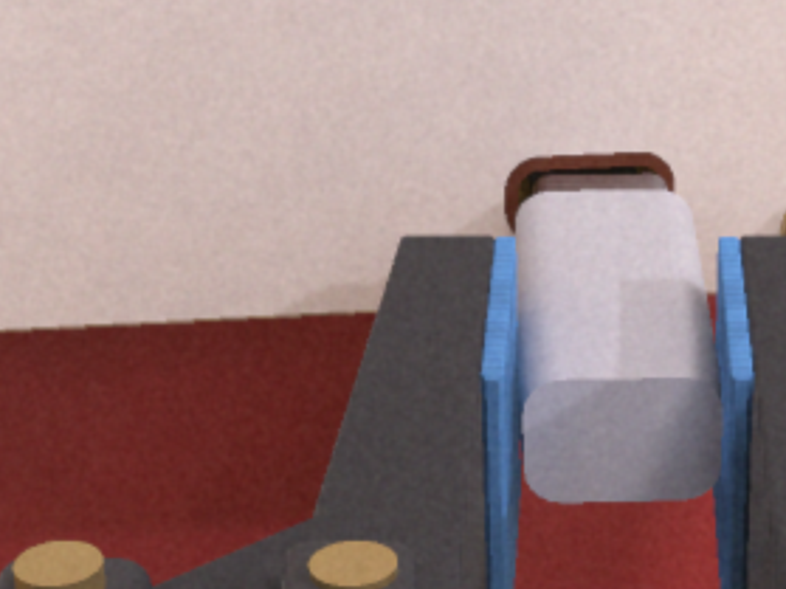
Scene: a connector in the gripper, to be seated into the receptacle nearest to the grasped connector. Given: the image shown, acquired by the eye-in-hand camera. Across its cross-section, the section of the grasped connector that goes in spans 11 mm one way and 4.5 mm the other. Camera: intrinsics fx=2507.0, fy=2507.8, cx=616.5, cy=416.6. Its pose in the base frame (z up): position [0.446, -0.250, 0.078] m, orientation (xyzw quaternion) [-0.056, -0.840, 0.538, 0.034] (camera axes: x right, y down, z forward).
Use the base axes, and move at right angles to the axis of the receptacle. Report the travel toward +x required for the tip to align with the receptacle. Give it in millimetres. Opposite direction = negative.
0.7
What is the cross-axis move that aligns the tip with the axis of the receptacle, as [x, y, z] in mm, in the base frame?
[0.7, 0.0, -0.1]
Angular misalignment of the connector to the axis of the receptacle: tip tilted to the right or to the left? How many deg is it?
right, 6°
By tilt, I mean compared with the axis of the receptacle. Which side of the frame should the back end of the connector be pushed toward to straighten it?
Right
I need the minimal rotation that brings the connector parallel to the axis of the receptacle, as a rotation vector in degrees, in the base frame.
[3, 0, 5]
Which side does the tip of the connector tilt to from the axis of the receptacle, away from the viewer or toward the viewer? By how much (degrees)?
toward, 1°
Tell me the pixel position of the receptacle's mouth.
(590, 197)
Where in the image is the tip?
(599, 199)
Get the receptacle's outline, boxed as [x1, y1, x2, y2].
[518, 165, 660, 229]
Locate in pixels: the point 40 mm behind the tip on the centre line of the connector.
(621, 429)
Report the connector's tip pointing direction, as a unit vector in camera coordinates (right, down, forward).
[-0.04, -0.46, 0.89]
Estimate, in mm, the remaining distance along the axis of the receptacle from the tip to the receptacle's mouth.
0.7 mm
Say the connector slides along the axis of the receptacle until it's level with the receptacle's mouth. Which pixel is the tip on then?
(598, 196)
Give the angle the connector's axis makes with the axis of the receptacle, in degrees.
6°
